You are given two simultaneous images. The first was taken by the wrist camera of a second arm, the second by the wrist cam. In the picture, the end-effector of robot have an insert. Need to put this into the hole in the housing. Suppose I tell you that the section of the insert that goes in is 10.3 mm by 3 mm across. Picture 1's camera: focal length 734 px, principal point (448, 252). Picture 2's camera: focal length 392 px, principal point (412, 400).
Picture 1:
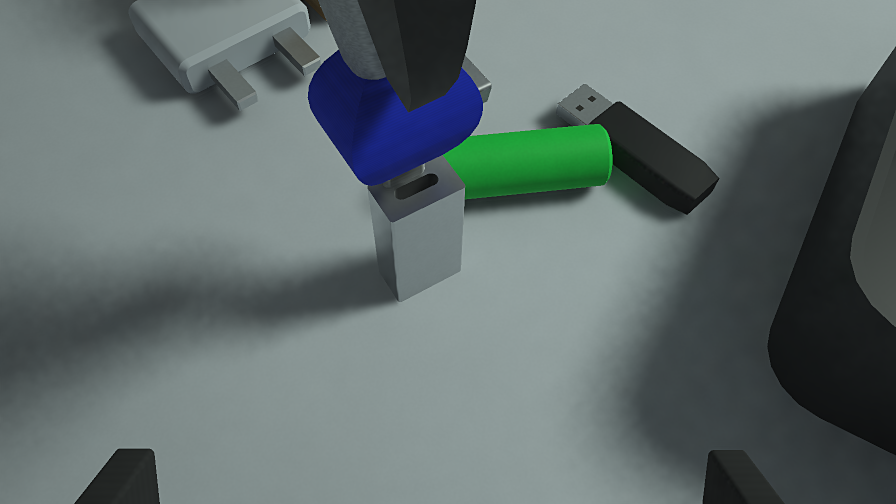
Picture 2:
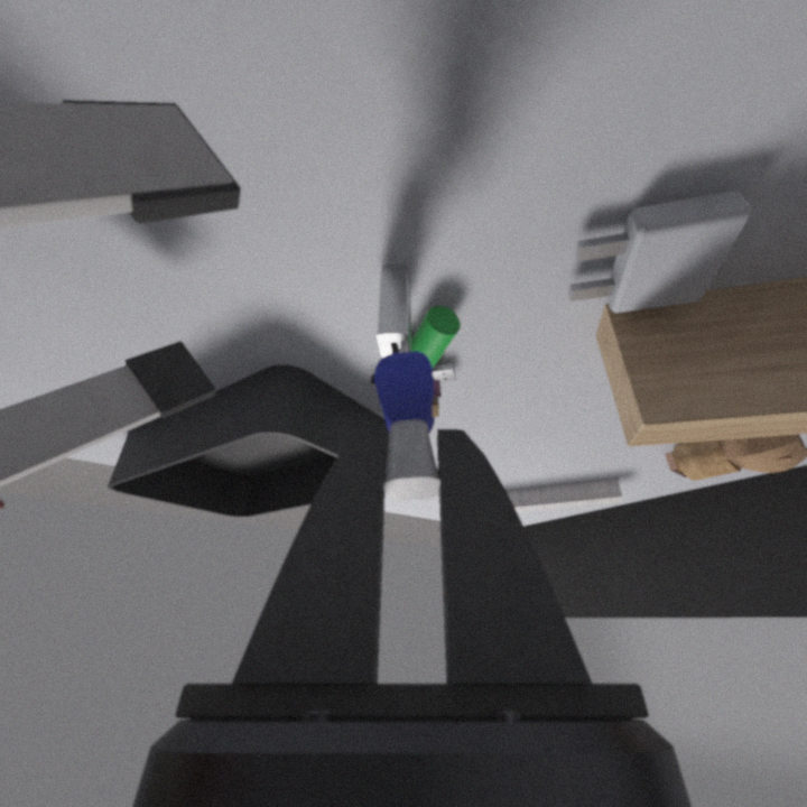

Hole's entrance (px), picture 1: (416, 186)
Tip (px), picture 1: (403, 176)
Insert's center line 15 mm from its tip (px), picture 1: (397, 127)
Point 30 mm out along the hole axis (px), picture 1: (412, 87)
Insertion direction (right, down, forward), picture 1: [-0.01, 0.52, 0.85]
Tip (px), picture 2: (404, 348)
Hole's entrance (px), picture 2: (395, 349)
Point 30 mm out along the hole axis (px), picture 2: (393, 419)
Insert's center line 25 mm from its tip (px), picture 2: (407, 405)
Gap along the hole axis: 0.2 mm
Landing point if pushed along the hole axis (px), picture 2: (404, 347)
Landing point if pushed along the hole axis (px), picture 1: (403, 177)
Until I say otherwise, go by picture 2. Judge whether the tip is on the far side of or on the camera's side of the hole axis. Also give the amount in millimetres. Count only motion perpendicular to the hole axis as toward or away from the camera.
1.5 mm to the camera's side
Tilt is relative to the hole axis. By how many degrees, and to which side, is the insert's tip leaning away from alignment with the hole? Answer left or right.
3 degrees, left
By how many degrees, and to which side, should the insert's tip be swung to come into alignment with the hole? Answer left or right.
3 degrees, right
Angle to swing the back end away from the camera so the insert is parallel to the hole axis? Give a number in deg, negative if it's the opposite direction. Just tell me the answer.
1
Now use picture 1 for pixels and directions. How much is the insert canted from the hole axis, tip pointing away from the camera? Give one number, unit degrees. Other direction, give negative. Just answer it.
-3
